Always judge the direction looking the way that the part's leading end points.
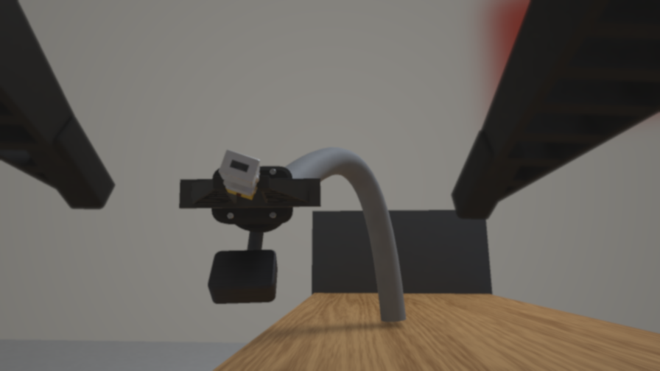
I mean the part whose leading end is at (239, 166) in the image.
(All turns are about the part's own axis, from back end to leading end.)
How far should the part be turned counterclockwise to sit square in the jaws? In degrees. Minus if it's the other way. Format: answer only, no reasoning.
-18
